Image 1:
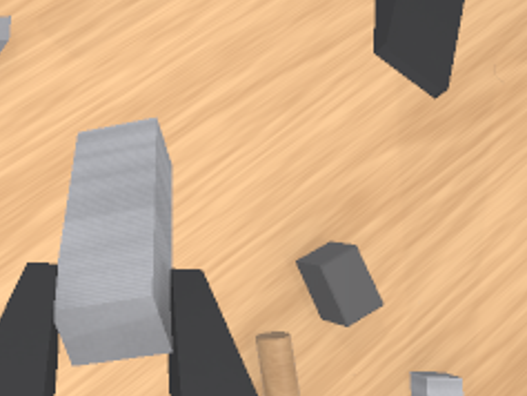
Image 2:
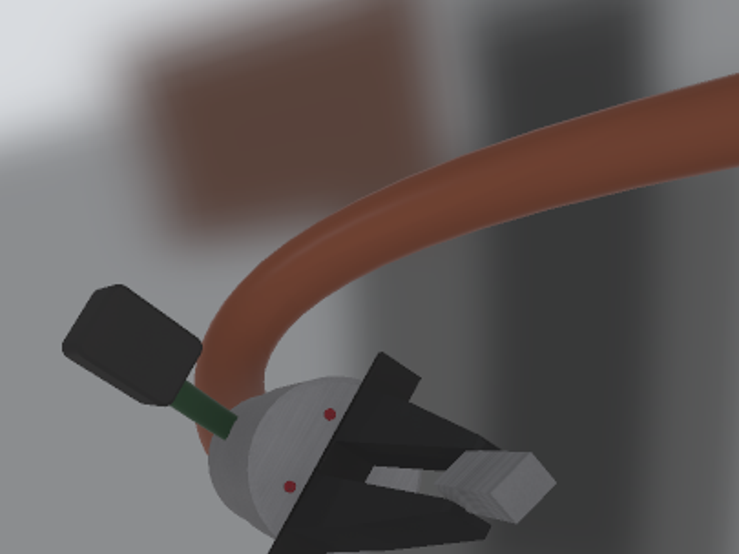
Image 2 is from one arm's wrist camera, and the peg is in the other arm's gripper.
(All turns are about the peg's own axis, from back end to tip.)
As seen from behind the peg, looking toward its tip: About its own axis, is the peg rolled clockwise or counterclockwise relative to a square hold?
counterclockwise
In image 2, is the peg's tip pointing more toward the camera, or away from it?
toward
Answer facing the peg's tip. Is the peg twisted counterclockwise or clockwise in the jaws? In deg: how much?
17 deg clockwise
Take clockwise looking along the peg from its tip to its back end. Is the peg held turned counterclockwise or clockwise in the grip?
clockwise
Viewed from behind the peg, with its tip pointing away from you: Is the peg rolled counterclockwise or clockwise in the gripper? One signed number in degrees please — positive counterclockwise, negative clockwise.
+17
